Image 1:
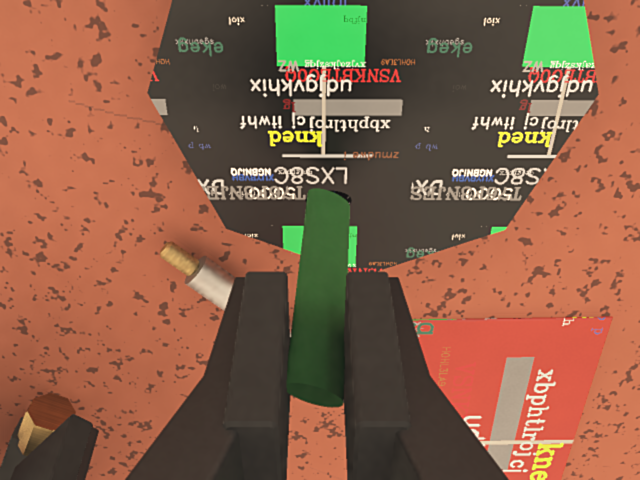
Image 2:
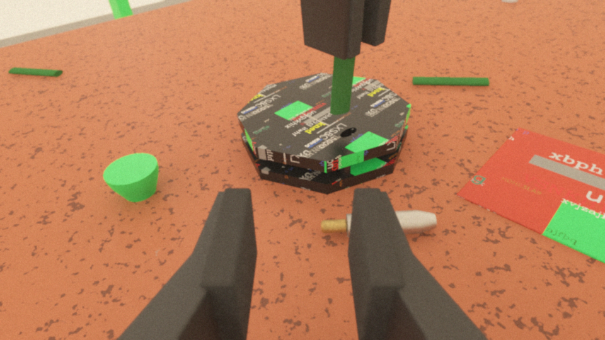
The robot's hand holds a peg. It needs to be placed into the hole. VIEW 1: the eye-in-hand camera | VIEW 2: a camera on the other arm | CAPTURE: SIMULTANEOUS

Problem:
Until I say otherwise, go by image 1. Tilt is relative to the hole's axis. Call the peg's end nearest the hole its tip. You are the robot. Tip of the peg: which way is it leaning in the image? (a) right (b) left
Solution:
a

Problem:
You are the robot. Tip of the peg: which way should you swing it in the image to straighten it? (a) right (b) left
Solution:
b

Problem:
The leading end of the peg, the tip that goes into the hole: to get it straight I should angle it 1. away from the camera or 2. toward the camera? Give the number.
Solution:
1

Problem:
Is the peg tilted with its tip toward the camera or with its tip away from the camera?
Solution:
It's tilted 8.6° with its tip toward the camera.

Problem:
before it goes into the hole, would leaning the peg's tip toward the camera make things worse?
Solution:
yes

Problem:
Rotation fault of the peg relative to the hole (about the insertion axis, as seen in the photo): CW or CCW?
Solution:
CW

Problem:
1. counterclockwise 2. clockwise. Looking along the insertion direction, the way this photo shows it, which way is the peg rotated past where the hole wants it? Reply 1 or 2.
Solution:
2

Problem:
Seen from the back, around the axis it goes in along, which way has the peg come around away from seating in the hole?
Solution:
Clockwise

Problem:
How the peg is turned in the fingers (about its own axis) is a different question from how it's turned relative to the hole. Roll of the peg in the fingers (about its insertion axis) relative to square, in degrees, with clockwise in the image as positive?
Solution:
27.0°

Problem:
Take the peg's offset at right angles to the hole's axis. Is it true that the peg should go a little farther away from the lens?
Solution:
Yes

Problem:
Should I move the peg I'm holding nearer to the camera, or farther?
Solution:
I should move it farther.

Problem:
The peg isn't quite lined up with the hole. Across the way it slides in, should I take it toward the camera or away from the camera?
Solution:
away
